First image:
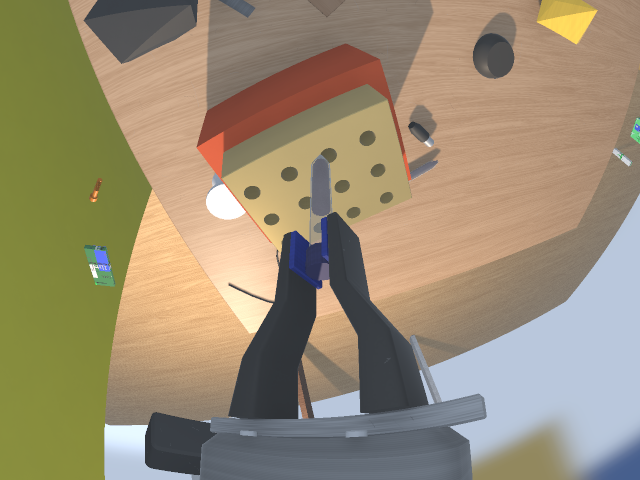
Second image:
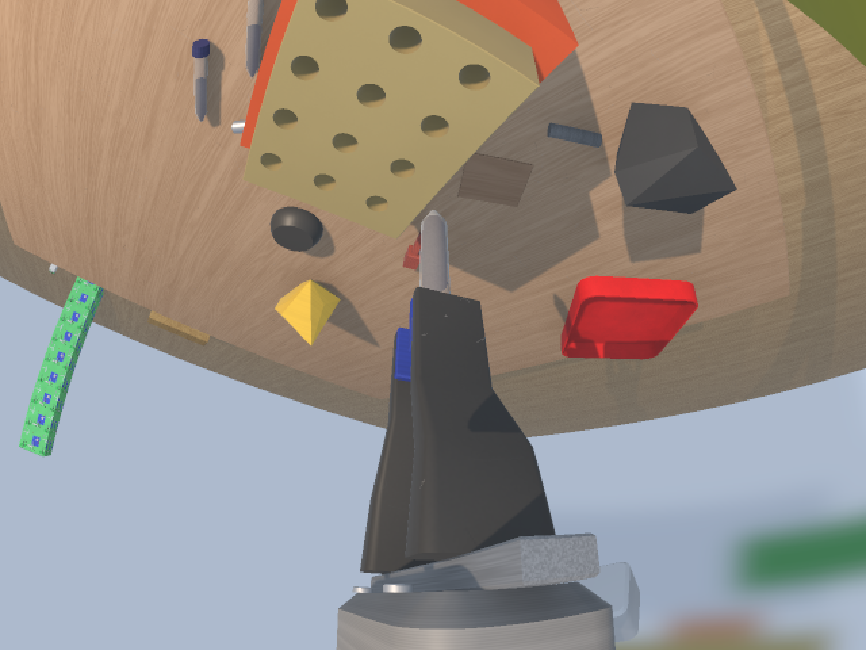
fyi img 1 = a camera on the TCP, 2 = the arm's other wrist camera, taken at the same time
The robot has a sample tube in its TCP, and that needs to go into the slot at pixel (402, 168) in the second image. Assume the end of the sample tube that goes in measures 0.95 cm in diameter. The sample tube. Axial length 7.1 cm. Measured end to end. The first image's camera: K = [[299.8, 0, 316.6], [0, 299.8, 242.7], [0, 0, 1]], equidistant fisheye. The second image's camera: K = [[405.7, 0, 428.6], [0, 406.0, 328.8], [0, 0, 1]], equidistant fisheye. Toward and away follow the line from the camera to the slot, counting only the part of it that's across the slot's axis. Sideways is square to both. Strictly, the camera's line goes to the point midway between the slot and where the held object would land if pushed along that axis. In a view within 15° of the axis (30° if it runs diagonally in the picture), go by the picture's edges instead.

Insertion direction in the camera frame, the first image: [-0.21, -0.70, 0.68]
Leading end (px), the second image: [433, 212]
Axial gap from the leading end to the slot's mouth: 20.4 mm
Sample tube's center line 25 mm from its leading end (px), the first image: [320, 187]
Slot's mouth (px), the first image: [328, 155]
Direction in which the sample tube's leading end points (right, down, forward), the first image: [0.00, -0.79, 0.62]

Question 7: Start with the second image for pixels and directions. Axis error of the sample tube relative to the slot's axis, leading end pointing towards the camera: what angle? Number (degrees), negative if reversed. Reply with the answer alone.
-13

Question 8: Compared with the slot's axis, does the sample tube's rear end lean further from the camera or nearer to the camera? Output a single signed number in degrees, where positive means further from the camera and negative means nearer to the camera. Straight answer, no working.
-13
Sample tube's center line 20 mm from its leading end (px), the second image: [434, 245]
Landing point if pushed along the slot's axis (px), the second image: [438, 176]
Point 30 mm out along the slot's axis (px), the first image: [342, 182]

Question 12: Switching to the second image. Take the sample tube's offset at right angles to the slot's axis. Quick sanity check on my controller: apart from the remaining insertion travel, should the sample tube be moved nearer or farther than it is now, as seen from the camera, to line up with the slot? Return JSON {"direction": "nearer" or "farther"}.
{"direction": "nearer"}

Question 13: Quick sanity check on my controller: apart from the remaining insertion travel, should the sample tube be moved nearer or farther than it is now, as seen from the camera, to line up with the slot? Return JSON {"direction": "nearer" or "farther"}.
{"direction": "nearer"}

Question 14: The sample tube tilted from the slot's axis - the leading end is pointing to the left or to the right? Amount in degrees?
4° left

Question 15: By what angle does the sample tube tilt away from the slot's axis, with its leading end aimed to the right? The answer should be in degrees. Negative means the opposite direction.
-4
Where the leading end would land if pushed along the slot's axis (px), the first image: [312, 139]
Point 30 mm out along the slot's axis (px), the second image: [390, 222]
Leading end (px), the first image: [320, 156]
